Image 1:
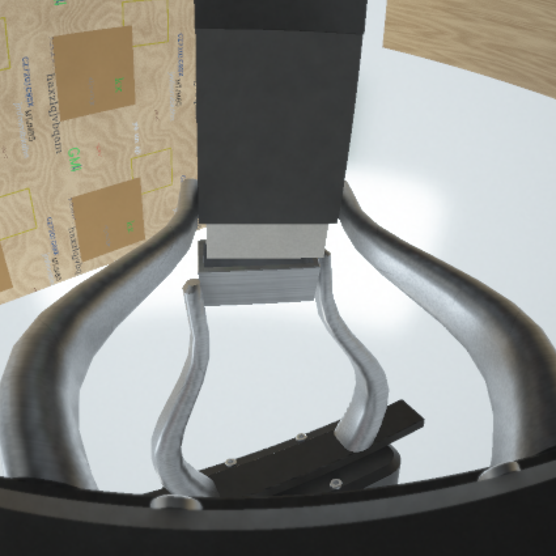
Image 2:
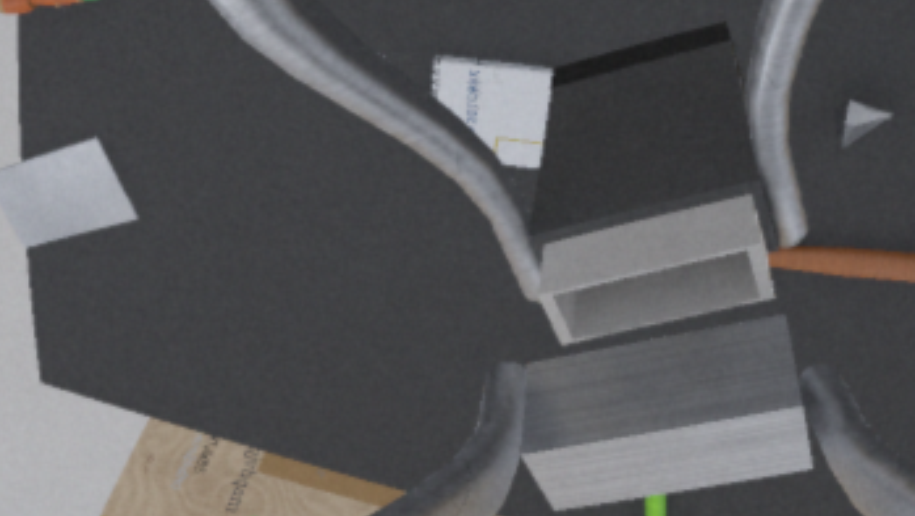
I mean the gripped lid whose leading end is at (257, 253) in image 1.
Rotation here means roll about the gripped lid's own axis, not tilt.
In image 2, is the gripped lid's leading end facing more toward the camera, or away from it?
away
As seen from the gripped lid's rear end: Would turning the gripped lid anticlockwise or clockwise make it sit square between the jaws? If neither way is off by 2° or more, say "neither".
clockwise
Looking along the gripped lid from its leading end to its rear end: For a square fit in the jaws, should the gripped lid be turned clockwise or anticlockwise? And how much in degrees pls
anticlockwise, 17°
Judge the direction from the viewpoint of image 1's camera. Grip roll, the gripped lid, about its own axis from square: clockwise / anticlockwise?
clockwise
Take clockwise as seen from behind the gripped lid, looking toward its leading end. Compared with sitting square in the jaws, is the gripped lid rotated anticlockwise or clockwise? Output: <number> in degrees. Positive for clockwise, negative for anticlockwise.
-17
